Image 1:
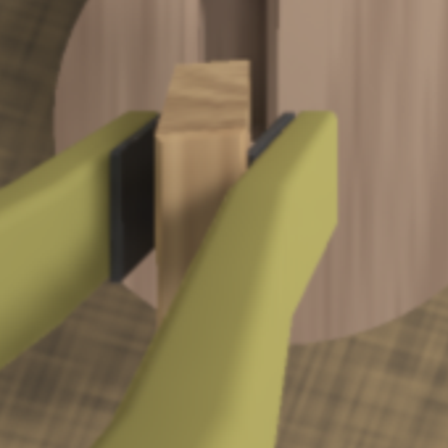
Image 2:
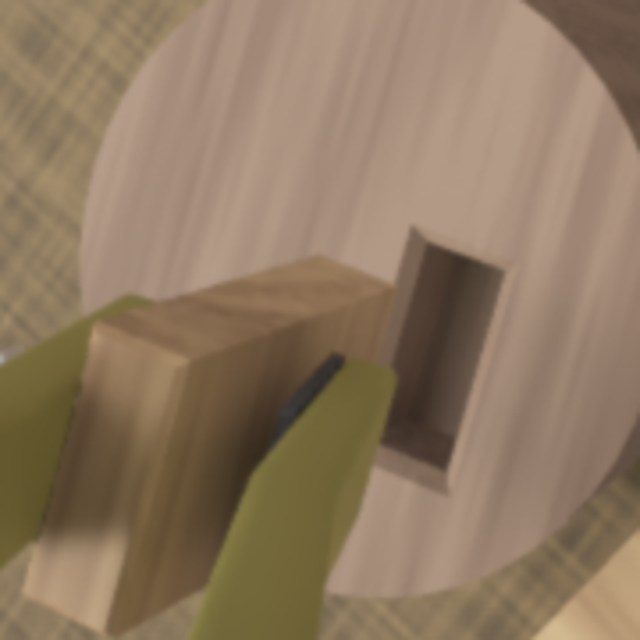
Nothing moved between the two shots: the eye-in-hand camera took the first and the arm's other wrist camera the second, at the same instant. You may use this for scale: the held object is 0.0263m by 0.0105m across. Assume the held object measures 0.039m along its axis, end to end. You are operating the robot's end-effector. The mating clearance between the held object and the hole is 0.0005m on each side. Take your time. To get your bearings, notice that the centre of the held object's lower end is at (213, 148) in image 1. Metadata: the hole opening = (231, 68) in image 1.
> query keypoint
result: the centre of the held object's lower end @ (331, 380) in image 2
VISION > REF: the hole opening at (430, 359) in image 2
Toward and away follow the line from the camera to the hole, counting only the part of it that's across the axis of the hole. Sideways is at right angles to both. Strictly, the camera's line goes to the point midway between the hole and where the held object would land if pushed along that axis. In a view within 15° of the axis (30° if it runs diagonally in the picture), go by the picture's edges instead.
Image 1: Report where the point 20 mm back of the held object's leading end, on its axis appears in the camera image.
(207, 191)

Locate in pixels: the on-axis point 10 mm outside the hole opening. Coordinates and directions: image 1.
(227, 83)

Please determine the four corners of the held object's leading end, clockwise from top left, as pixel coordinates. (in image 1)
(181, 68), (244, 64), (244, 226), (182, 233)

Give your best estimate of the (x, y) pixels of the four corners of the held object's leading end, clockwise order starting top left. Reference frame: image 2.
(326, 261), (394, 288), (335, 501), (268, 471)

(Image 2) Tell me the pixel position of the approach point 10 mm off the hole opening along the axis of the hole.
(395, 378)

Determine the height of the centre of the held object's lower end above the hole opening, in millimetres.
29.3 mm

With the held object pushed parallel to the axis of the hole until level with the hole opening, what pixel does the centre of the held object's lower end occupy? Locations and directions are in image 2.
(444, 325)

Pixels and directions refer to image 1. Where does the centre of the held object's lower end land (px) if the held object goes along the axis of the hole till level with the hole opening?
(229, 96)

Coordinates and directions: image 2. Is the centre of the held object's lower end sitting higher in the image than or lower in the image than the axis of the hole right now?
higher

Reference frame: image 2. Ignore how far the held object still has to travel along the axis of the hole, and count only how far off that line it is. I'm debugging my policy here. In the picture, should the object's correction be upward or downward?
Downward

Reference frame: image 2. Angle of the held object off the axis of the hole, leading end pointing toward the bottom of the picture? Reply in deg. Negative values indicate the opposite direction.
1.7

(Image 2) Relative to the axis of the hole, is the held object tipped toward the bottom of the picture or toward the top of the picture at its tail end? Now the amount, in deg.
up, 1.7°

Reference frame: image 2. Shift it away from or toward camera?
Away

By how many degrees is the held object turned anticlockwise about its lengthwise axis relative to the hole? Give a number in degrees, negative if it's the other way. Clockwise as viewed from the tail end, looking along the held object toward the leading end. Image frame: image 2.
0.6

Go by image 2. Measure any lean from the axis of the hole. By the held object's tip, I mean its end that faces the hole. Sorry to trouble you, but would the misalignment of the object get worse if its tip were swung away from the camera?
No

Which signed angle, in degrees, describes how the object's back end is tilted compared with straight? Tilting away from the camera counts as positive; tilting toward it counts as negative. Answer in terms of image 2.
+2.6°

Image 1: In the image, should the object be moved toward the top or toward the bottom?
Top

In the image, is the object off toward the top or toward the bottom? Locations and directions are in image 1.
Bottom
